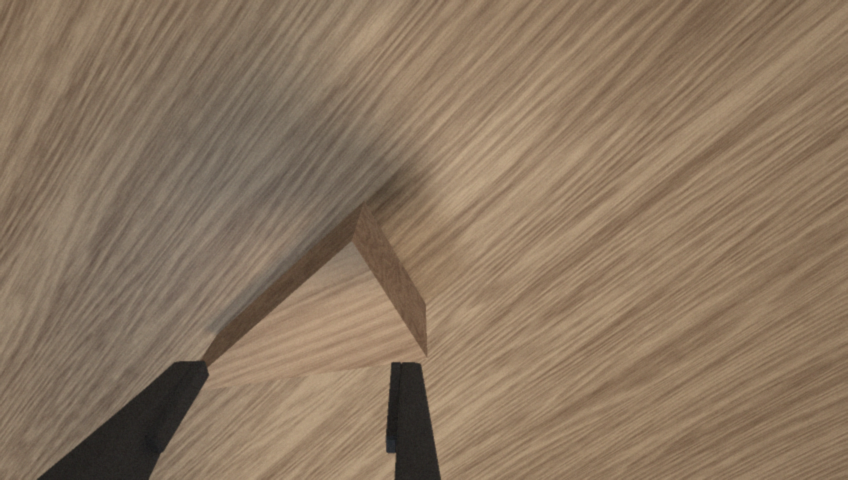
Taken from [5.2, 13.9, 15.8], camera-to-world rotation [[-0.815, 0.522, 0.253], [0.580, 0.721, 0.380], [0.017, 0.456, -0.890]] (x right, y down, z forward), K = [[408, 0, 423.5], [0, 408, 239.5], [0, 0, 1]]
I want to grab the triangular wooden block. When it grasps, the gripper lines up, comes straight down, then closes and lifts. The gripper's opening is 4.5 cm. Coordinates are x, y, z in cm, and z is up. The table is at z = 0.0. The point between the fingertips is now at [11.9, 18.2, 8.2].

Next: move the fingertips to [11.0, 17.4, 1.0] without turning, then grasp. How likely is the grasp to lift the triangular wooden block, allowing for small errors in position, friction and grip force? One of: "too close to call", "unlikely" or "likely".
too close to call

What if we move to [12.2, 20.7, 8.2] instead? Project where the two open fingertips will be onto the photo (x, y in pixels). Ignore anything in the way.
[270, 426] and [436, 426]

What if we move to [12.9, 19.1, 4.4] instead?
[259, 312] and [390, 314]

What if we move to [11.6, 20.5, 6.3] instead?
[301, 362] and [447, 363]

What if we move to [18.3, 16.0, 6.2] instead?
[41, 368] and [188, 369]
